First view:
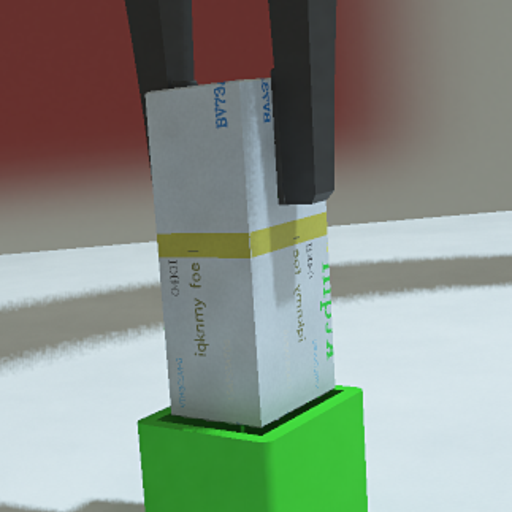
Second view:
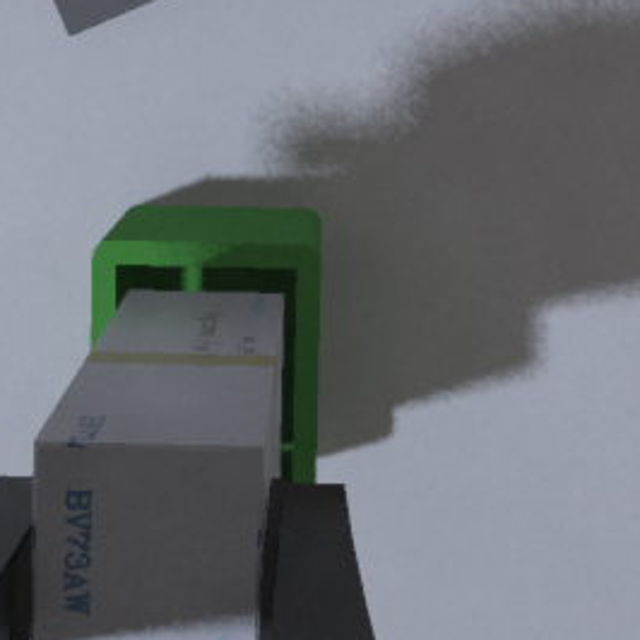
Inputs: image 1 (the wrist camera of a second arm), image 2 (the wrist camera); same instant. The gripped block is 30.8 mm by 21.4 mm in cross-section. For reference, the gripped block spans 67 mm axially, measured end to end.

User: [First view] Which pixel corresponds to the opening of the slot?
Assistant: (251, 405)
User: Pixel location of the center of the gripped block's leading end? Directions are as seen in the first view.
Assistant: (254, 402)
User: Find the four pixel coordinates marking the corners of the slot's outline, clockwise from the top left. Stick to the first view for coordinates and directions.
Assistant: (155, 420), (243, 379), (344, 390), (261, 436)
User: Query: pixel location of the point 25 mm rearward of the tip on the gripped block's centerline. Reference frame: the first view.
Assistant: (247, 287)
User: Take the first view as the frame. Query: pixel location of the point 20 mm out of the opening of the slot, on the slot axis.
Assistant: (245, 312)
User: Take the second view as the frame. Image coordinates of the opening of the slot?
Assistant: (203, 389)
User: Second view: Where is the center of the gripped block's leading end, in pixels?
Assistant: (204, 401)
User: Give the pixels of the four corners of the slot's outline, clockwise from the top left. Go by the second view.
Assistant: (116, 264), (296, 268), (291, 514), (111, 510)
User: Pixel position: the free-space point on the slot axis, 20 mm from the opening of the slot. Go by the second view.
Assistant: (190, 434)
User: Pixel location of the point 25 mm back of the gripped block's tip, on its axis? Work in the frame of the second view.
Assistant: (187, 460)
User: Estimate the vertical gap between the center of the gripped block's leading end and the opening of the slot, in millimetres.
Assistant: 0
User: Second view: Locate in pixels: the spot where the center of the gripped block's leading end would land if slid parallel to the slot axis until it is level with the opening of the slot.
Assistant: (204, 400)
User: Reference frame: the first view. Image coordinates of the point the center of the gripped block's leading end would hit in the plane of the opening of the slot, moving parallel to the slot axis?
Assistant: (254, 403)
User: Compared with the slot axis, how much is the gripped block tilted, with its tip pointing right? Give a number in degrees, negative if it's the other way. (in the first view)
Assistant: 0
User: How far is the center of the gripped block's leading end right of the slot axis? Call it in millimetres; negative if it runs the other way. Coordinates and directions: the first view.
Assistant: 1
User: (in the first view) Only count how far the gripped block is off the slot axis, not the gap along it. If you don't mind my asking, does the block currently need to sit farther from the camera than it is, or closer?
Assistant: closer
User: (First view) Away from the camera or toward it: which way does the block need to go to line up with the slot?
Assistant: toward
